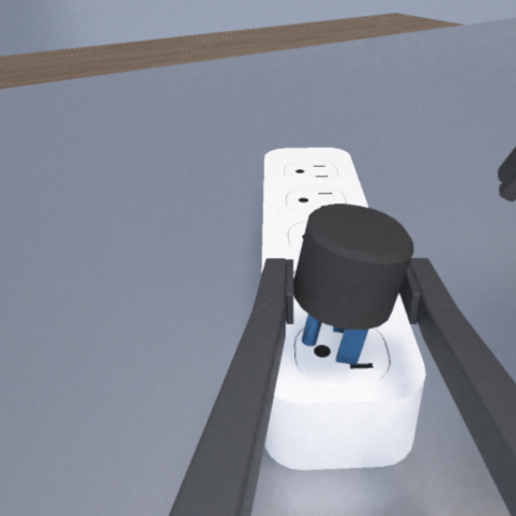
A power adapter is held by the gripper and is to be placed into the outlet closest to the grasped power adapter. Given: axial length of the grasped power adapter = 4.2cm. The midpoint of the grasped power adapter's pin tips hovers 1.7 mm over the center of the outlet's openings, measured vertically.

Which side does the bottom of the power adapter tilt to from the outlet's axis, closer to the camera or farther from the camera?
Closer
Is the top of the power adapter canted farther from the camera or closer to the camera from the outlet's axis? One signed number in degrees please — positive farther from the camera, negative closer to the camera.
+2.3
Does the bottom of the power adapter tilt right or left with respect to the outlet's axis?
Left
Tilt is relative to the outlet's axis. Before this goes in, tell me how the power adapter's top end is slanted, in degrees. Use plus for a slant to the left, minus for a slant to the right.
-10.4°
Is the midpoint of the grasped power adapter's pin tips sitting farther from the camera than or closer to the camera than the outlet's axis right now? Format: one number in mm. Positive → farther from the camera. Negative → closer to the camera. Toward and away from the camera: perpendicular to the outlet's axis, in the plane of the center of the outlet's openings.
+0.2
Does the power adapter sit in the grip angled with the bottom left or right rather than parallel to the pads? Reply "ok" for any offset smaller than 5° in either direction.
Left
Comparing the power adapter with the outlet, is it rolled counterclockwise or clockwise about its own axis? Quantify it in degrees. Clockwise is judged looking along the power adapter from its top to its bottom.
2.6° clockwise
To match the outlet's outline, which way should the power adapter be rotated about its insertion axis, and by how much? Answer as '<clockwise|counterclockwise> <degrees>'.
counterclockwise 2.6
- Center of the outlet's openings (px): (341, 350)
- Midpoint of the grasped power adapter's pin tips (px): (327, 344)
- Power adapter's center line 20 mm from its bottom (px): (342, 292)
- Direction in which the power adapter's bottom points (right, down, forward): [-0.19, 0.87, 0.45]
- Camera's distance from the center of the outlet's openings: 15.8 cm
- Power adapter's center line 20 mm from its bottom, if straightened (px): (329, 292)
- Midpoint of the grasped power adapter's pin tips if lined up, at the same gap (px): (341, 346)
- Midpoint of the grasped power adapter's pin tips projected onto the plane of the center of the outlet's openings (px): (327, 348)
